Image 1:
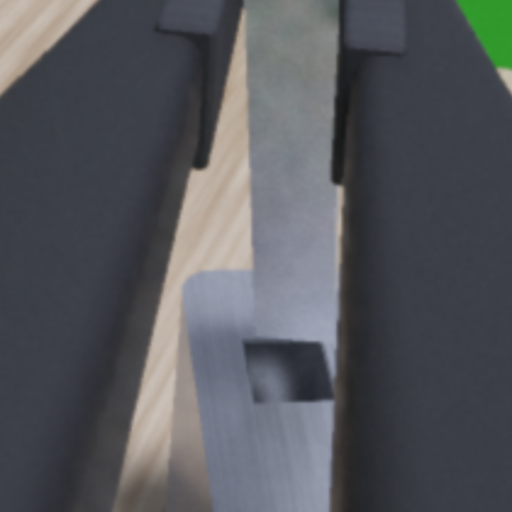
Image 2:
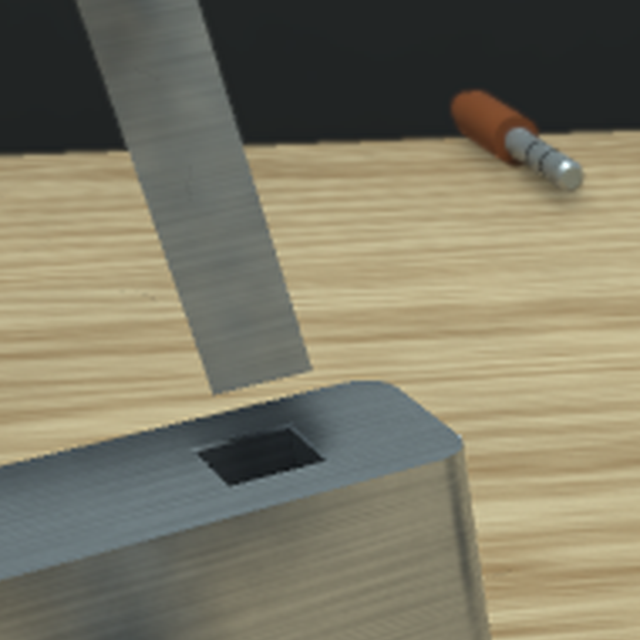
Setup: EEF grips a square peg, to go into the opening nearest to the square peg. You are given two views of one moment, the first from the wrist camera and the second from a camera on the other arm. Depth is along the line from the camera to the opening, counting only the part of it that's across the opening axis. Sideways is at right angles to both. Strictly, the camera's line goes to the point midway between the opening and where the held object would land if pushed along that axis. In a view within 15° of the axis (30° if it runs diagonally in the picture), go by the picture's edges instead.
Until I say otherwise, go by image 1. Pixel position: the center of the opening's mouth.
(288, 369)
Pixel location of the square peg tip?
(296, 309)
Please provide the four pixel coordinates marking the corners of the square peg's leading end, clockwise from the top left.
(261, 276), (337, 282), (333, 343), (254, 336)
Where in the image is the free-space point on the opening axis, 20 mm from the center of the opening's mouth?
(304, 251)
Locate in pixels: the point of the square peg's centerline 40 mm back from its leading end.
(294, 66)
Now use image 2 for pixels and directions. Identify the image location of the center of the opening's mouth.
(260, 454)
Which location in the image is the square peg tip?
(257, 369)
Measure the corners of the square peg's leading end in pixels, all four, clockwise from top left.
(204, 367), (300, 344), (313, 370), (213, 395)
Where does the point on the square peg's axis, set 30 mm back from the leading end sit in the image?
(154, 56)
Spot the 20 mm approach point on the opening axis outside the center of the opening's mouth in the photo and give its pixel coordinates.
(219, 265)
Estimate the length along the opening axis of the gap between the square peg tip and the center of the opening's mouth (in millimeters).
9 mm
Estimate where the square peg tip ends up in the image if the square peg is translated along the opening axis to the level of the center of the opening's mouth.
(275, 452)
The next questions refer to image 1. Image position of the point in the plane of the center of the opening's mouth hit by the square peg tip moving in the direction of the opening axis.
(289, 361)
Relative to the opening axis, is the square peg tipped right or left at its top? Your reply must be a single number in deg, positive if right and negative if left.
-5
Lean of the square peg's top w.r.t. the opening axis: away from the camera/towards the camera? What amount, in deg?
Towards, 6°
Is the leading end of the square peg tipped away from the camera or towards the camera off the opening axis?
Away
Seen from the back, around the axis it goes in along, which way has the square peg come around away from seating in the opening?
Clockwise
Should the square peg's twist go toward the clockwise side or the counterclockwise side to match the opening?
counterclockwise
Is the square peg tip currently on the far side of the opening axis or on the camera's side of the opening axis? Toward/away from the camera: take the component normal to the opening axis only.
Far side
